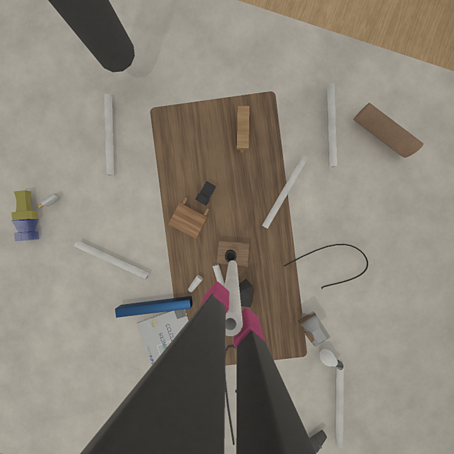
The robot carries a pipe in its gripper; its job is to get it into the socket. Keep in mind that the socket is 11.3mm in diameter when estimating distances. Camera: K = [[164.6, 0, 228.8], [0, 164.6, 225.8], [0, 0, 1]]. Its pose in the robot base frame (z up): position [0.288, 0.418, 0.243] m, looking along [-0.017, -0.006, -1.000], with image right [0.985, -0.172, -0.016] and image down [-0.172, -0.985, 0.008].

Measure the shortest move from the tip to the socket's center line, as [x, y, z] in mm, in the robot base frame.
[-2.9, 0.8, 0.0]

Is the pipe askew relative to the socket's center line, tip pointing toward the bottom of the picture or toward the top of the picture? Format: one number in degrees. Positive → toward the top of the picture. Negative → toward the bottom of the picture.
-3

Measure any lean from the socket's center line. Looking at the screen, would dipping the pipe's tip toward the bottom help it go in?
No

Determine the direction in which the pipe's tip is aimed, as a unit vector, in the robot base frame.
[0.00, -0.05, -1.00]
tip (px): (232, 264)
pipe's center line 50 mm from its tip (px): (232, 275)
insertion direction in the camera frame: [0.02, -0.01, 1.00]
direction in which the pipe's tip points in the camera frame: [0.03, 0.04, 1.00]
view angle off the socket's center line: 11°

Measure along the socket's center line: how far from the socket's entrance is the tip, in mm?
Unclear from nearly end-on: roughly 38 to 65 mm. A look from the side would settle it.
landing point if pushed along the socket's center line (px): (232, 257)
